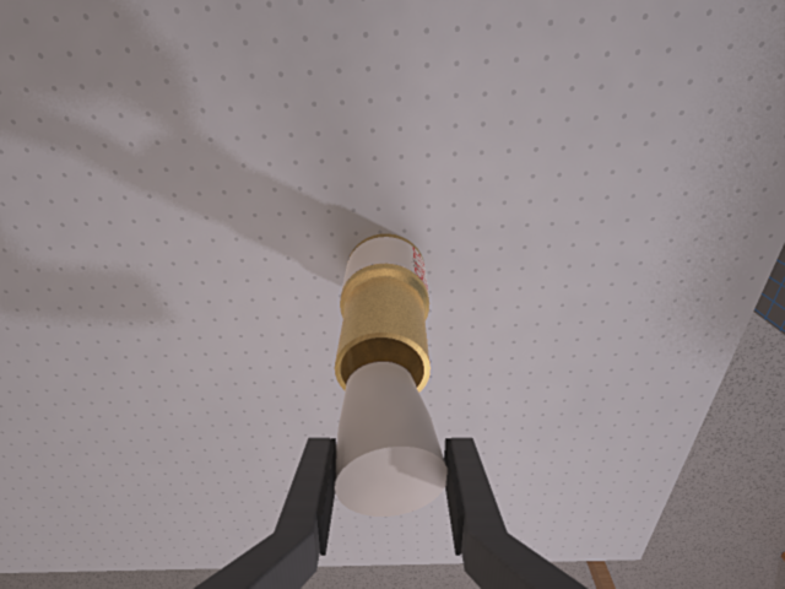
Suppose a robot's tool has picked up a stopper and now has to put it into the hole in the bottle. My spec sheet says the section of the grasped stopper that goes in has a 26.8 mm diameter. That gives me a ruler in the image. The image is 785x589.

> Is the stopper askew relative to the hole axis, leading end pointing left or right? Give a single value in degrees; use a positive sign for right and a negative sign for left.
-7
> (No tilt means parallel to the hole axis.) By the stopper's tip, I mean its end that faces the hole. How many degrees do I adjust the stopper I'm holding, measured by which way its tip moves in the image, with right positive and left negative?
7°
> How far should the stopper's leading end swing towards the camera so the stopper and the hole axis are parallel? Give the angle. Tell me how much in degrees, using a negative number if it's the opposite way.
-1
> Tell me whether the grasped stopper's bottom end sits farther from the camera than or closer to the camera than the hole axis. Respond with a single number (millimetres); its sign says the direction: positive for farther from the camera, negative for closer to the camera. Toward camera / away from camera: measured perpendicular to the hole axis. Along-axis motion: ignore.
2
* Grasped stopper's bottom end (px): (379, 387)
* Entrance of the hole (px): (382, 371)
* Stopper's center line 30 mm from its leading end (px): (390, 472)
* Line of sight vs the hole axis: 42°
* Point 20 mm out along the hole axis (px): (380, 419)
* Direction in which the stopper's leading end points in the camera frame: [-0.12, -0.52, 0.85]
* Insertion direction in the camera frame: [0.01, -0.50, 0.87]
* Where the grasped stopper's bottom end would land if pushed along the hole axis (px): (380, 375)
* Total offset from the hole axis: 2 mm
